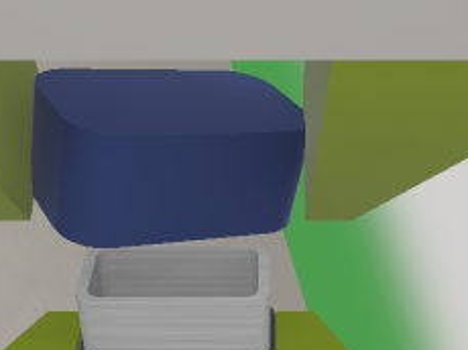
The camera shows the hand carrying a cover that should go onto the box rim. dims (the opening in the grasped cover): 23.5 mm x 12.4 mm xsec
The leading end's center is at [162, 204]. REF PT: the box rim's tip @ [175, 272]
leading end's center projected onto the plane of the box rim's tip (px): [167, 255]
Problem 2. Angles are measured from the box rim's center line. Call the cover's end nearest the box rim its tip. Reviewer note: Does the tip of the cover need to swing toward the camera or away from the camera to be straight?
The tip needs to swing 4° away from the camera.
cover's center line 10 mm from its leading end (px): [174, 122]
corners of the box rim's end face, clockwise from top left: [87, 246], [269, 246], [269, 300], [73, 300]
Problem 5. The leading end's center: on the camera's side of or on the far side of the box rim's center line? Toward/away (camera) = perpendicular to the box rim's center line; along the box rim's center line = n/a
far side
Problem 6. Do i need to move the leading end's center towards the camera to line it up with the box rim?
yes
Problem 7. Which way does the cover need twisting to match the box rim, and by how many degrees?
Clockwise, 29°
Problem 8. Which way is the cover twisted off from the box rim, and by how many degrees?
Counterclockwise, 29°
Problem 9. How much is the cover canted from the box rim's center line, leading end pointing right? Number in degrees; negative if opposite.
-12
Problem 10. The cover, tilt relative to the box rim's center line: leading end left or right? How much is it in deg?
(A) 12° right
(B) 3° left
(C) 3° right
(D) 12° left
D
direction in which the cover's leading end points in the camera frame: [-0.19, 0.81, 0.56]
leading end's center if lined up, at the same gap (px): [171, 220]
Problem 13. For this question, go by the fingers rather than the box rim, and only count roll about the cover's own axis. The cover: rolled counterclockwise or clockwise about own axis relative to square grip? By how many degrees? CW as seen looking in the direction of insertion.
counterclockwise, 29°
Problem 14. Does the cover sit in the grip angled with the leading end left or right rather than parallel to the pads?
left
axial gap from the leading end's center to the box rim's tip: 7.1 mm
